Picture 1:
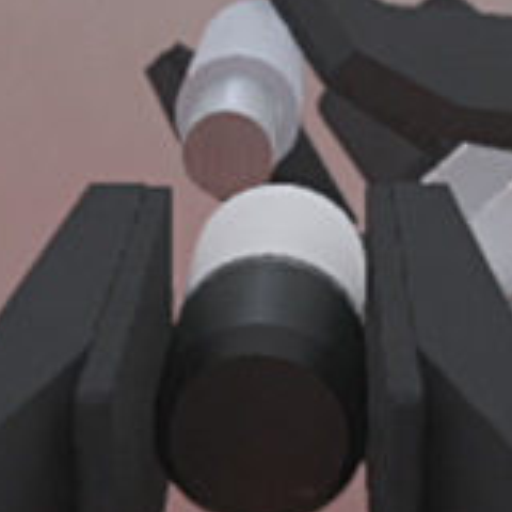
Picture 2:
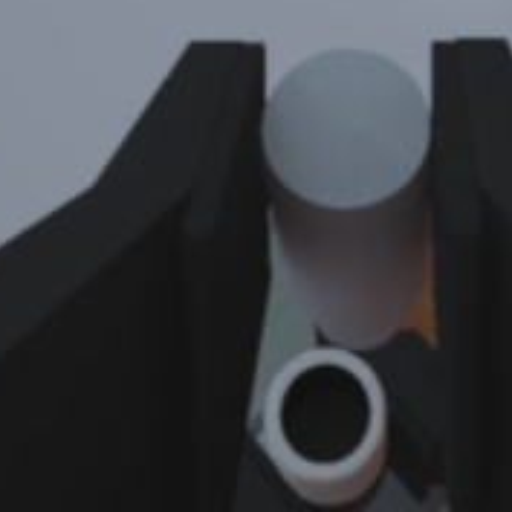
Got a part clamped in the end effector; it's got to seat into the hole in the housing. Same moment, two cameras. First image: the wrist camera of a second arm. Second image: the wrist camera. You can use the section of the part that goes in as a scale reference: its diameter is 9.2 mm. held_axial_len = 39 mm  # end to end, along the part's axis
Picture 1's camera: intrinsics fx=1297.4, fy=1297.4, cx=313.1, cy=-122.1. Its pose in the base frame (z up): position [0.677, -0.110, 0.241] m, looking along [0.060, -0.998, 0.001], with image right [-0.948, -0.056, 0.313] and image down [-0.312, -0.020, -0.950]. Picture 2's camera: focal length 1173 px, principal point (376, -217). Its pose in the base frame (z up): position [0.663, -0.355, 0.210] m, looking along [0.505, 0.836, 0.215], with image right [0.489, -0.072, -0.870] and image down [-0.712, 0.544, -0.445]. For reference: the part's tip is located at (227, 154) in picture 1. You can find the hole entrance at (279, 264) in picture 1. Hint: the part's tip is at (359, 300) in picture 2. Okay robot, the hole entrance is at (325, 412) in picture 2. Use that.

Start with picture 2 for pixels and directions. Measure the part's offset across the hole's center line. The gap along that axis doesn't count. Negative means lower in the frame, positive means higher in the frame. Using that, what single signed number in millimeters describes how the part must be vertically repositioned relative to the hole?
-4.6 mm
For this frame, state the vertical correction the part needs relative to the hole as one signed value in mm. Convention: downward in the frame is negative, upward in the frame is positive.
-4.6 mm
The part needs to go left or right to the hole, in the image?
Left
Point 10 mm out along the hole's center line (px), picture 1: (286, 214)
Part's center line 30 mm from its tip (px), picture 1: (250, 66)
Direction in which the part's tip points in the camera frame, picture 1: [-0.02, 0.14, -0.99]
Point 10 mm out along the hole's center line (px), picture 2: (320, 388)
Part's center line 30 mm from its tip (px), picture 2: (349, 174)
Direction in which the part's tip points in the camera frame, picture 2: [0.01, 0.66, 0.75]
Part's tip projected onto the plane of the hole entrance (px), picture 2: (364, 366)
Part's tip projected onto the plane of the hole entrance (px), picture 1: (199, 257)
